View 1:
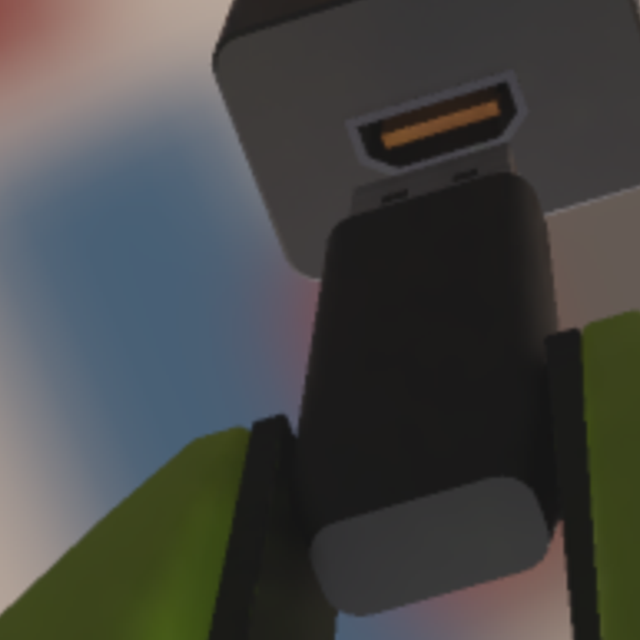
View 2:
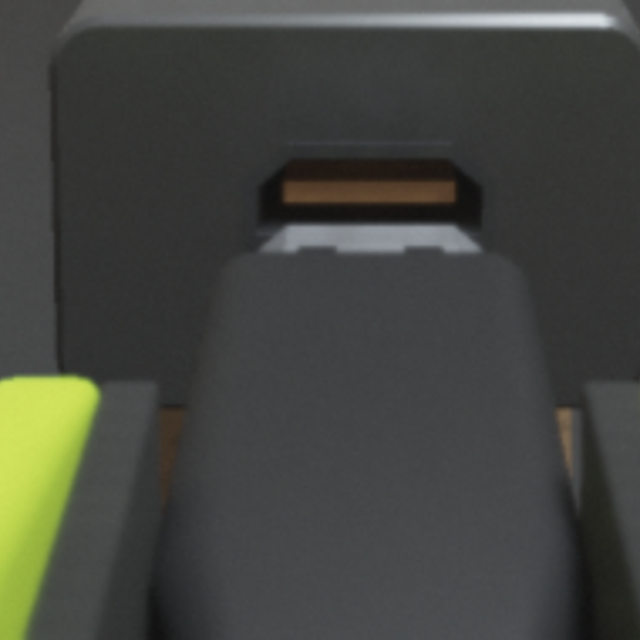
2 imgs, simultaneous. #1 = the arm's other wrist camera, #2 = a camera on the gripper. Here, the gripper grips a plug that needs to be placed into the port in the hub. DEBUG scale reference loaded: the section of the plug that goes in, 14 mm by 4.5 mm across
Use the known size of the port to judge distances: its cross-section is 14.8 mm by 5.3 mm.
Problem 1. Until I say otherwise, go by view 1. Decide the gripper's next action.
It's lined up and straight, so guide it straight in.
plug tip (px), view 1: (438, 186)
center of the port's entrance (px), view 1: (440, 128)
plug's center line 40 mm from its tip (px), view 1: (431, 481)
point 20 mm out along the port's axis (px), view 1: (438, 234)
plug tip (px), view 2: (370, 260)
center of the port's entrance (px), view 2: (369, 196)
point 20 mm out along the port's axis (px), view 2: (369, 313)
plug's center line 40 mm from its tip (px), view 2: (370, 631)
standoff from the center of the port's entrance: 0.012 m
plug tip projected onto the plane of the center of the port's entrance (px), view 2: (370, 196)
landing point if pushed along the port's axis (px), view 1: (439, 128)
